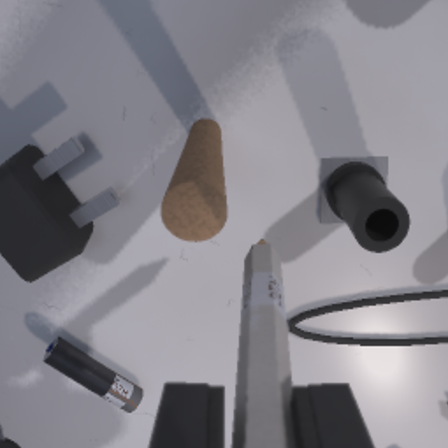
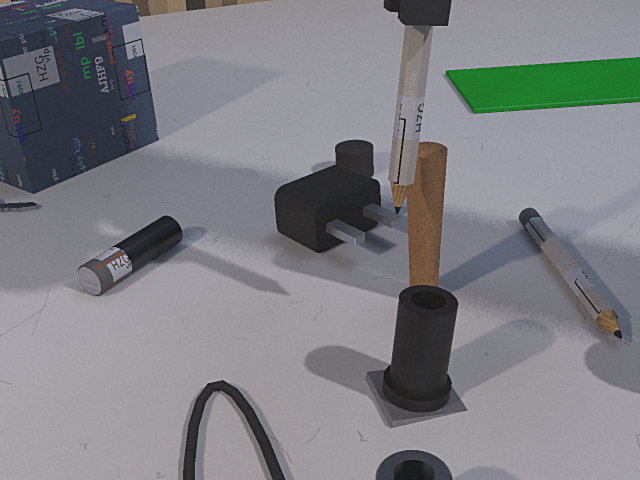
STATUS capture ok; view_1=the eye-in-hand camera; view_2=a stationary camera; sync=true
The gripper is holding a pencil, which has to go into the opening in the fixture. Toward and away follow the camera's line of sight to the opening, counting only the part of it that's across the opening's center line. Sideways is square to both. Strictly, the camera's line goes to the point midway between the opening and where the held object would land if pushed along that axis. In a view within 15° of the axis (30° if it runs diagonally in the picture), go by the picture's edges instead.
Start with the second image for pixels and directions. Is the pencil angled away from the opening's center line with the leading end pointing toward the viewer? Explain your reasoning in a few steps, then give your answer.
If it were straight, the pencil would be seen about 65° from end-on
It's seen about 69° from end-on
Its rear end leans 69 - 65 = 4° away from the viewer, so its leading end points toward the viewer
So: yes
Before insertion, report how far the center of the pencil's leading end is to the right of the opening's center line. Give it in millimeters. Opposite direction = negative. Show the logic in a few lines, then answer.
Leading end at x=397, y=213, opening at x=428, y=300
Gap along the axis ≈ 11.9 mm
Pushed straight in, it lands at x=393, y=244
Its miss has a component of 41.2 px to the left
Scale that way ≈ 3.05 px/mm
Offset = 41.2 / 3.05 = 13.5 mm
So: -13.5
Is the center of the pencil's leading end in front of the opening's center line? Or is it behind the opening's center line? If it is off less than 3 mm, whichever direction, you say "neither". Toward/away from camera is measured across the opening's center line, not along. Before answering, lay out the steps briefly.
The second image: leading end at x=397, y=213, opening at x=428, y=300
The first image: leading end at x=262, y=240, opening at x=382, y=225
Let g be the gap along the axis, d the offset away from the second image's camera, and s the offset to the right in the second image
s ≈ -13.5 mm
In the second image it looks 27.9 mm out along the axis: 0.86 g + 0.51 d + 0.02 s = 27.9
In the first image it looks -16.7 mm out along the axis: 0.47 g - 0.79 d - 0.39 s = -16.7
Solving: g = 12.0 mm, d = 35.0 mm
So: behind
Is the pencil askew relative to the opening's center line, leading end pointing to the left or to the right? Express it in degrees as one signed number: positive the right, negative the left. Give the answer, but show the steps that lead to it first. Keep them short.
Leading end at x=397, y=213
50 mm back along its center line: x=414, y=67
If it were straight, that would be at x=412, y=69
The difference has a component of 0.9 px to the right
At about 3.18 px/mm, that's 0.9 / 3.18 = 0.3 mm
Its rear end leans asin(0.3 / 50) = 0° that way
So: 0
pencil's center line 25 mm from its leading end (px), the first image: x=262, y=282
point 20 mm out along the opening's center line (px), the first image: x=403, y=253
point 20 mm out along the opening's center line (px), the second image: x=436, y=242
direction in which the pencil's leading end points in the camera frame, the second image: [-0.07, 0.91, 0.41]
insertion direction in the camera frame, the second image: [-0.06, 0.89, 0.46]
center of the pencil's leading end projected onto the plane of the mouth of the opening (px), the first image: x=259, y=224
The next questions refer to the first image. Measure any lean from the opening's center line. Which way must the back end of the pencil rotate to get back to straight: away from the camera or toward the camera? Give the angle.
Away from the camera, 3°
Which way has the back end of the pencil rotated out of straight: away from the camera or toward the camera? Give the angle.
Toward the camera, 3°
